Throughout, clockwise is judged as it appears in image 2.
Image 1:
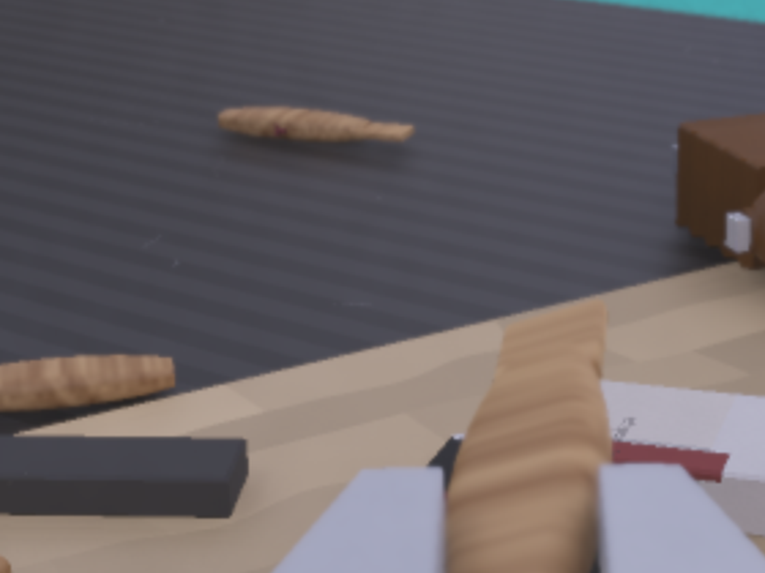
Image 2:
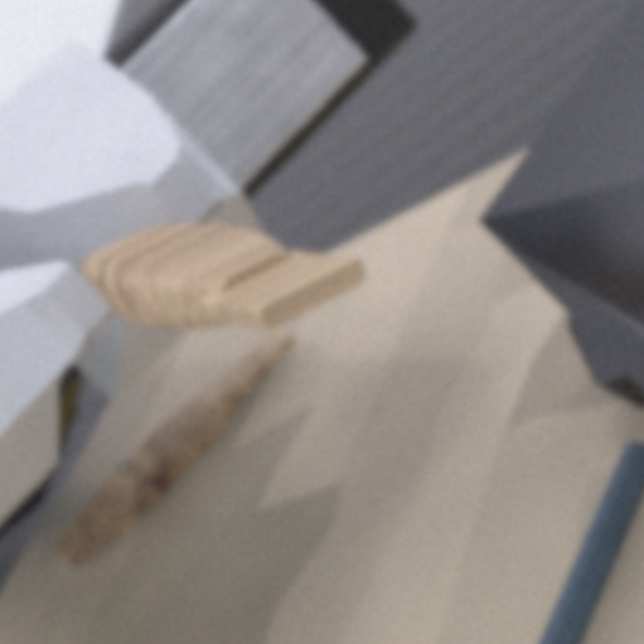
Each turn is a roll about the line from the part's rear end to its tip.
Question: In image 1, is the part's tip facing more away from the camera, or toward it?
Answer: Away
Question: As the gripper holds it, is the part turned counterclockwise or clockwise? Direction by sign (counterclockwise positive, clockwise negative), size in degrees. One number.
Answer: -18
